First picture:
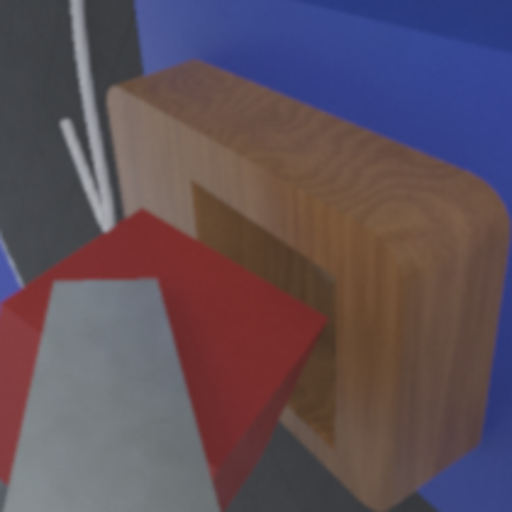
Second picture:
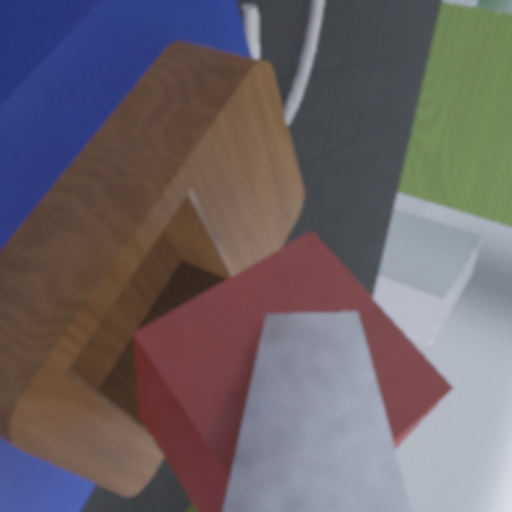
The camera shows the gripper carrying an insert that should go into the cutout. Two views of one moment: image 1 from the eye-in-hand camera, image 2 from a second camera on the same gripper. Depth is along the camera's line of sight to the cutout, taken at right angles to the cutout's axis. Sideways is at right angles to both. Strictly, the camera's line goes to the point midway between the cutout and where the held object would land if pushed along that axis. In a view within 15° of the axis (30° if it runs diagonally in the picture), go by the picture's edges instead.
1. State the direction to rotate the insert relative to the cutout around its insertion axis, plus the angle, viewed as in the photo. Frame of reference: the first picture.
counterclockwise, 16°
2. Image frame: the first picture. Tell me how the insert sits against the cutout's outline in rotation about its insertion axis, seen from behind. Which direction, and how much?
Clockwise, 16 degrees
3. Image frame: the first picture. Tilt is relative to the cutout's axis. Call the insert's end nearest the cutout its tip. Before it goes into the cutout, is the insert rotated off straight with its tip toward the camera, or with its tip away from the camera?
It's rotated with its tip away from the camera.
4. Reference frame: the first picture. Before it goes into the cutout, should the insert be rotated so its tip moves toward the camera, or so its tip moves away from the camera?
It should be rotated so its tip moves toward the camera.
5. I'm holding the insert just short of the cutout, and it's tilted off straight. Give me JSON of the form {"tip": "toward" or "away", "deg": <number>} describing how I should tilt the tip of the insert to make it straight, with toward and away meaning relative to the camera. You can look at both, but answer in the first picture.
{"tip": "toward", "deg": 24}
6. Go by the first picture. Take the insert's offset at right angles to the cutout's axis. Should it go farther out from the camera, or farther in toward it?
Farther in toward the camera, 3.0 mm.
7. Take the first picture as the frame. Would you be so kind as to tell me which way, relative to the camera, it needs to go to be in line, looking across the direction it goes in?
Toward the camera
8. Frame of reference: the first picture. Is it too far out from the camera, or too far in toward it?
Too far out from the camera, 3.0 mm.
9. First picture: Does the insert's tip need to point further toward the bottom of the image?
Yes
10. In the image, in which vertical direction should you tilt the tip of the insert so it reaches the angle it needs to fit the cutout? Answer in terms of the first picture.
Down
